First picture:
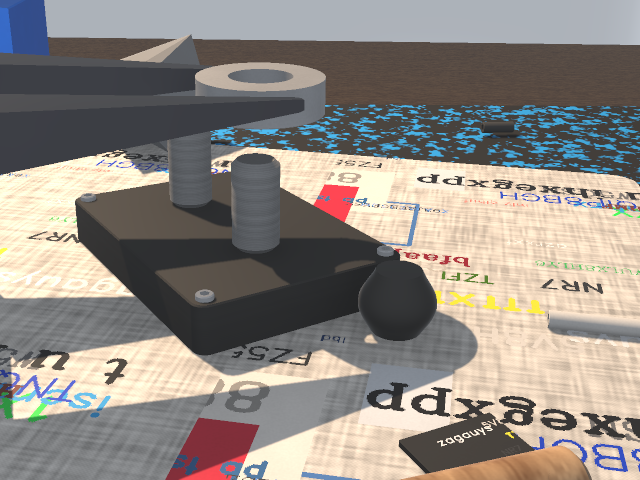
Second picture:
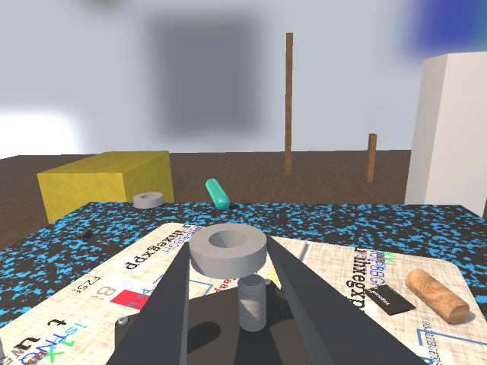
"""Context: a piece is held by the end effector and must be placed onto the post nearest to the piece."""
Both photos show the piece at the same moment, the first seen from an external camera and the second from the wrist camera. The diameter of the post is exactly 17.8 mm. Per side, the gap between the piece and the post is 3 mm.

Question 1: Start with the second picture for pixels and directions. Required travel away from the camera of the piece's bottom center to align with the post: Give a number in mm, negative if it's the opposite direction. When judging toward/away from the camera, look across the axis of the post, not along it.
-4.3
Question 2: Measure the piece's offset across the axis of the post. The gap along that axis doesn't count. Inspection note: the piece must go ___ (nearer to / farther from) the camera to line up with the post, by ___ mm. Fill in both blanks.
Nearer to, 4.3 mm
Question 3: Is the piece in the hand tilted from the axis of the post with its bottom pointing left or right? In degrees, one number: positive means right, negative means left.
-1
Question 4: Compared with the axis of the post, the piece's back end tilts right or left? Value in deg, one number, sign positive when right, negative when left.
1
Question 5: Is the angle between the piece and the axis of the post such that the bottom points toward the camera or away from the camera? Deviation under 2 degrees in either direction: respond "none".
none
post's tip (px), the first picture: (255, 158)
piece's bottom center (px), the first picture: (261, 111)
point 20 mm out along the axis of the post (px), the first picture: (255, 104)
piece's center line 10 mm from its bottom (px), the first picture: (260, 85)
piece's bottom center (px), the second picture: (228, 257)
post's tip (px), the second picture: (251, 279)
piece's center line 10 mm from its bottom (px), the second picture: (228, 243)
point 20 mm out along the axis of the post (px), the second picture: (250, 251)
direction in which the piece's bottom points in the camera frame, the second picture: [0.02, 0.95, 0.31]
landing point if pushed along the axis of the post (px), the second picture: (229, 276)
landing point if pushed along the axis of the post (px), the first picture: (261, 147)
